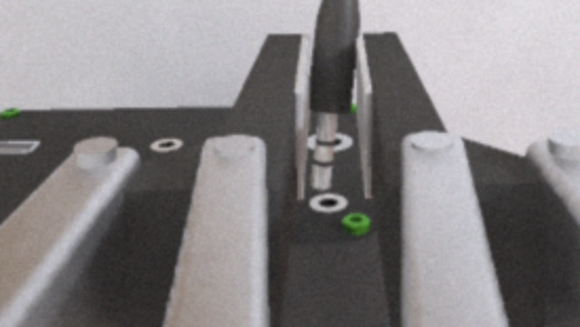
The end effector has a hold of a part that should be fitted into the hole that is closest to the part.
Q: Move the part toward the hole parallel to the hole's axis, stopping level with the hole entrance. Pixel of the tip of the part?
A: (319, 207)
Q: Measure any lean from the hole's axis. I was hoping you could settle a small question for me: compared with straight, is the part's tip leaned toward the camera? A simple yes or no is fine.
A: Yes
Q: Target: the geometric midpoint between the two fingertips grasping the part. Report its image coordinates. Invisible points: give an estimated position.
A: (332, 74)
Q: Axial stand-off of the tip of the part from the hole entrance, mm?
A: 3 mm
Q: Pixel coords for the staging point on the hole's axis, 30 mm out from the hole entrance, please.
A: (326, 38)
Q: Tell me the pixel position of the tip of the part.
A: (319, 188)
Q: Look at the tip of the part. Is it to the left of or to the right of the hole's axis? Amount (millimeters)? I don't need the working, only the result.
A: 2 mm left
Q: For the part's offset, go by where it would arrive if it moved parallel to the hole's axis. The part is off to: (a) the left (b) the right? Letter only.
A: a
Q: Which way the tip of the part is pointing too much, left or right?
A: It points too much to the left.
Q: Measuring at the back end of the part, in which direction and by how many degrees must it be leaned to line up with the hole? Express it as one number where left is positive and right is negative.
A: +7°
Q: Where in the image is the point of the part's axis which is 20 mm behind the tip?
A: (332, 75)
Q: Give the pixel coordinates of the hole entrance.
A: (328, 202)
